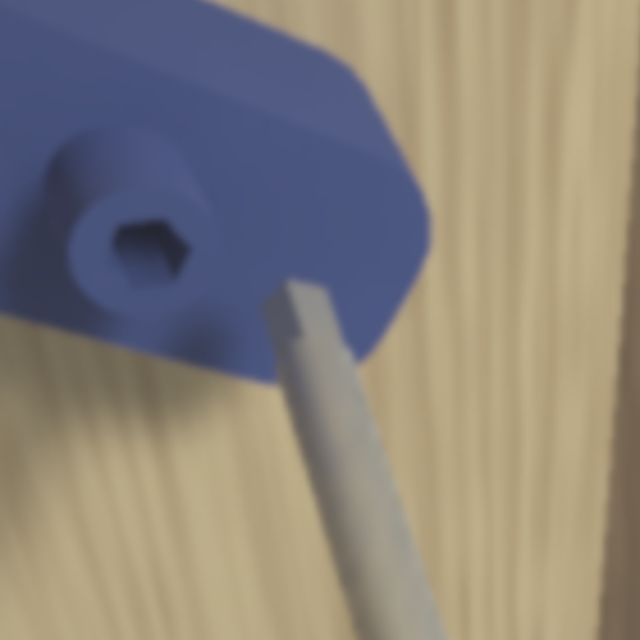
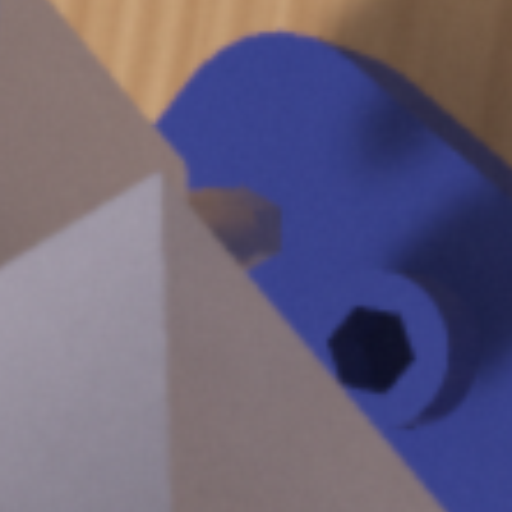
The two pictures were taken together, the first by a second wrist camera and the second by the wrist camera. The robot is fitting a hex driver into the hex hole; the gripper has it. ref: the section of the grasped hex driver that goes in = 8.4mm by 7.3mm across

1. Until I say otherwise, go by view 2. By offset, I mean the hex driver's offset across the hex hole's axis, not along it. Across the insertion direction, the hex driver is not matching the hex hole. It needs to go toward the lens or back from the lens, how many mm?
Toward the lens, 14 mm.

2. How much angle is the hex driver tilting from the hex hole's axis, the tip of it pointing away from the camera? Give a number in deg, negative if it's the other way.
6

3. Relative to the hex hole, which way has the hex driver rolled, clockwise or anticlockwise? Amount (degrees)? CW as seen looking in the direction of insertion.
Clockwise, 20°

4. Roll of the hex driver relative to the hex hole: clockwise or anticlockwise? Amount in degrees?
Clockwise, 20°
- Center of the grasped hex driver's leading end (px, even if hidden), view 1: (296, 309)
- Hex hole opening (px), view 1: (147, 254)
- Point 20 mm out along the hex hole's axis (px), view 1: (206, 389)
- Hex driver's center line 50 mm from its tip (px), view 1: (400, 634)
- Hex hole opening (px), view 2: (370, 349)
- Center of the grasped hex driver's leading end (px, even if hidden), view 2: (246, 229)
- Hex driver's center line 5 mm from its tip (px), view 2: (230, 230)
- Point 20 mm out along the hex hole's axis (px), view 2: (293, 347)
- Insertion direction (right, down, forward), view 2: [0.43, 0.06, 0.90]
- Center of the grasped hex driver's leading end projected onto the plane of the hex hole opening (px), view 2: (248, 229)
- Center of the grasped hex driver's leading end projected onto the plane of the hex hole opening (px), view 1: (294, 306)

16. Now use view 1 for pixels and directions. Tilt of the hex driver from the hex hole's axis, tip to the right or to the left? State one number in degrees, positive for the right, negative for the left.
5

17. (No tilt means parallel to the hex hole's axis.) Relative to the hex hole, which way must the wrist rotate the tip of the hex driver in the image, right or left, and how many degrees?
Left, 5 degrees

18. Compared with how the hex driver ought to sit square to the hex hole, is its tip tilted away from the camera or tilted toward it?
Away from the camera

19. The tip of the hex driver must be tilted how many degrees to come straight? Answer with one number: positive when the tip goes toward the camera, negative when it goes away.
+5°
